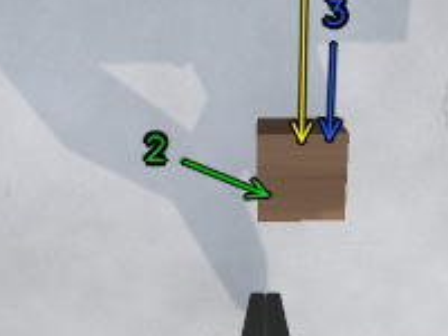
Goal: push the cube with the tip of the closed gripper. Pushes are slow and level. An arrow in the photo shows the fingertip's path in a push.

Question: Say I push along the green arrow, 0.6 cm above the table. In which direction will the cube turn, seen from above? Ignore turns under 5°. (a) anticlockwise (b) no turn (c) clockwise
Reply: a
